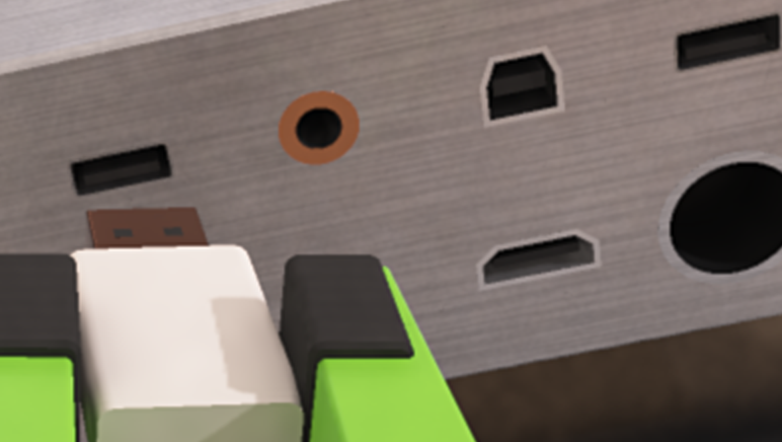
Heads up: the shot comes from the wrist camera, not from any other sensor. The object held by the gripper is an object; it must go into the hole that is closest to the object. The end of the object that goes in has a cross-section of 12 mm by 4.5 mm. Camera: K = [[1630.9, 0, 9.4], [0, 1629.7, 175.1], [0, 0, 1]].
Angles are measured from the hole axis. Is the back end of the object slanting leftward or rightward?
It slants rightward.
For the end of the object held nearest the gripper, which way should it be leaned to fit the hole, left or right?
left
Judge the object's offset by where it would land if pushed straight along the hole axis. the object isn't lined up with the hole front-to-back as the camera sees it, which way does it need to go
back, away from the camera
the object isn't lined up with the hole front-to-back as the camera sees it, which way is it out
forward, toward the camera
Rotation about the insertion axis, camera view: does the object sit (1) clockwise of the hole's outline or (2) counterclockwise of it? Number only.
1
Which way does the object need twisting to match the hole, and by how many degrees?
Counterclockwise, 12.9°
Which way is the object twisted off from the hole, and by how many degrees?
Clockwise, 12.9°
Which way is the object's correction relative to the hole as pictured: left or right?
Left
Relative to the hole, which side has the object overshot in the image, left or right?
Right
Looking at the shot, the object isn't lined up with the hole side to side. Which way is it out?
Right
